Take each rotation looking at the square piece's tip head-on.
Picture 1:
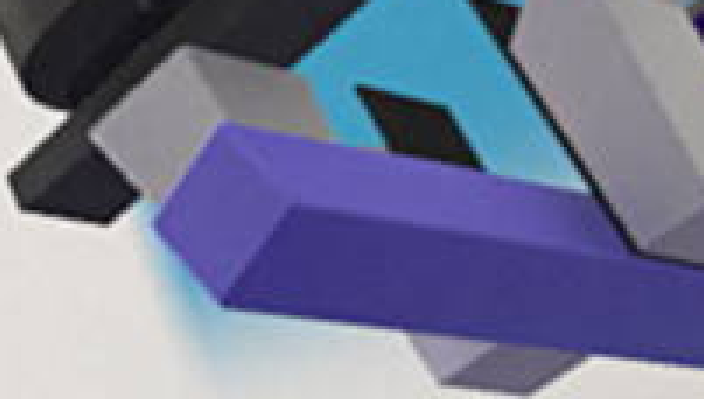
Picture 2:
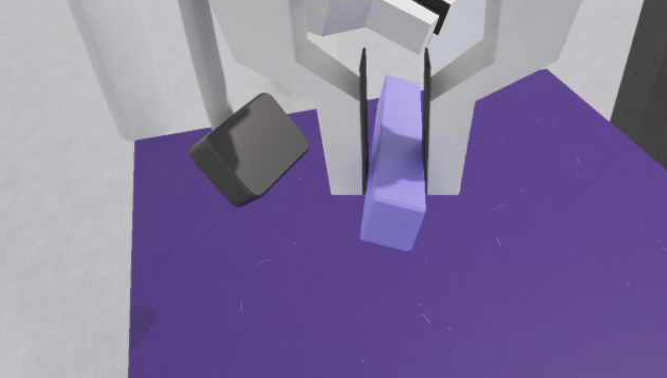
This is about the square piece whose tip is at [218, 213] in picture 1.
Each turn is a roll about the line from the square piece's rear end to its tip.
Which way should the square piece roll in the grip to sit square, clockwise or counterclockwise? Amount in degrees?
15 degrees clockwise
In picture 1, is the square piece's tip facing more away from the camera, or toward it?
toward
